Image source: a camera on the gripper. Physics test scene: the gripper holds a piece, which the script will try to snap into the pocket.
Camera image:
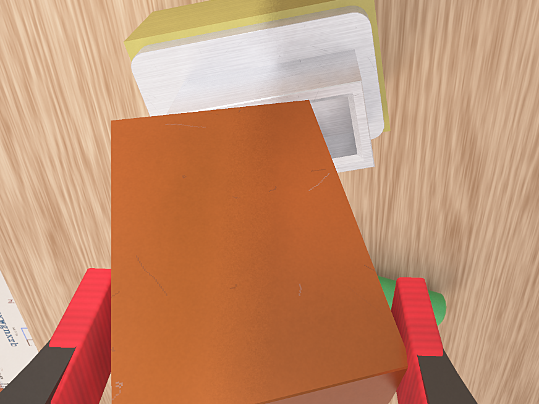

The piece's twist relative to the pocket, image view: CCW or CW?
CW
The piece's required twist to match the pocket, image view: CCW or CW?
CCW
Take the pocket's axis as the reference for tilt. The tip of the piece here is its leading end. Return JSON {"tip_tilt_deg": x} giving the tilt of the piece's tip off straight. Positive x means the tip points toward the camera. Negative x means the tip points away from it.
{"tip_tilt_deg": 13}
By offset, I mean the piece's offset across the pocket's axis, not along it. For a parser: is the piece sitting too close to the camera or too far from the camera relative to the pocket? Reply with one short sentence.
It is too close to the camera.
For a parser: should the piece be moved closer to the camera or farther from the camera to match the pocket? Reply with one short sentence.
It should be moved farther from the camera.
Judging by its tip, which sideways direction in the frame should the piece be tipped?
Right
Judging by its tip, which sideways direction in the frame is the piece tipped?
Left
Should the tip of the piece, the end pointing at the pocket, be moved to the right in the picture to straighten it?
Yes
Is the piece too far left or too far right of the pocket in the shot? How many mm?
Left, 19.2 mm
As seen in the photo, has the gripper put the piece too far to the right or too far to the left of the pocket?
It has put it too far to the left.
